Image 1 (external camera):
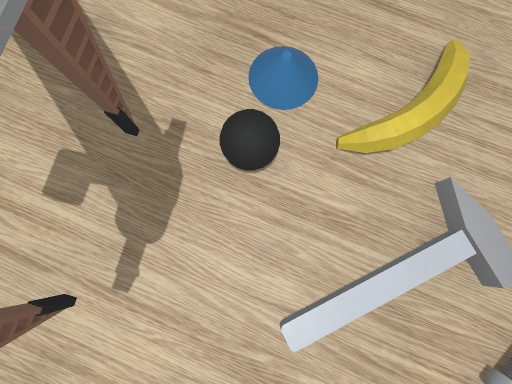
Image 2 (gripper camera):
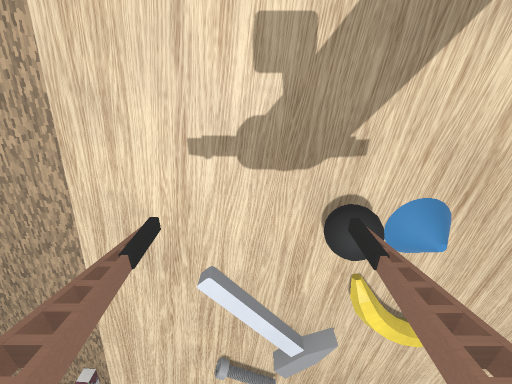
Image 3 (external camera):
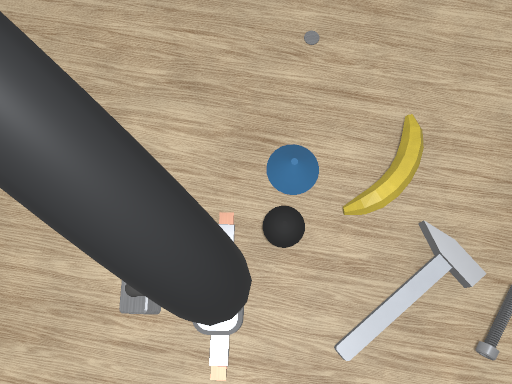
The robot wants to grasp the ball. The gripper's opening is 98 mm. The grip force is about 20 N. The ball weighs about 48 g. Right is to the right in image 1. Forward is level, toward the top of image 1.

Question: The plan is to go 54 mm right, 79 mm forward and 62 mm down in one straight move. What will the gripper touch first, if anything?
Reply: Nothing
